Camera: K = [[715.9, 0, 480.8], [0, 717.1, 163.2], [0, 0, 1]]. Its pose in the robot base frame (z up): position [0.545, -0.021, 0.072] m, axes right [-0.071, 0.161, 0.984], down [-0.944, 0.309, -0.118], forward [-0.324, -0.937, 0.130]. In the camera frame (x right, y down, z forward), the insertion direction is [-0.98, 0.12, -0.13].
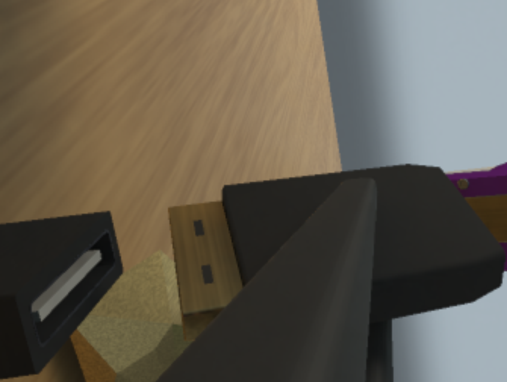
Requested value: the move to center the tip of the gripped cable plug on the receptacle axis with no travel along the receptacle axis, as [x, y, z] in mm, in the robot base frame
[0.0, 0.0, 0.0]
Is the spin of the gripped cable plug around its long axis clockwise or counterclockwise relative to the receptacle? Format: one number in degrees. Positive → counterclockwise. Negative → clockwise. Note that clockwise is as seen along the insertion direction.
15.7
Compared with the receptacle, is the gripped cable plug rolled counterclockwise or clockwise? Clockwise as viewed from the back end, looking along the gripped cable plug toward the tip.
counterclockwise
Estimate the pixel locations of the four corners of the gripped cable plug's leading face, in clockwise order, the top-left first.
[167, 205], [181, 314], [184, 343], [170, 231]
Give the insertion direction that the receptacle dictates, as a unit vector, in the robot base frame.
[0.00, 0.00, -1.00]
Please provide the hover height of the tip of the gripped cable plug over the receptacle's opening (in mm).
14.5 mm
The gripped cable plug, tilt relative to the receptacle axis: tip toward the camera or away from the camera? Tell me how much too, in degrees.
toward, 16.4°
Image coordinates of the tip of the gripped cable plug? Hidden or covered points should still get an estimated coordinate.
[175, 268]
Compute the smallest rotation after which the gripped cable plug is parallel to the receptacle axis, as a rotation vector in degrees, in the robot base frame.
[-16, 5, 0]
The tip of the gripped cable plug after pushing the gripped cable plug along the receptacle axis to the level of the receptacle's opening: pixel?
[78, 281]
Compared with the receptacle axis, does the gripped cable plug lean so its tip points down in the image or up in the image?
down
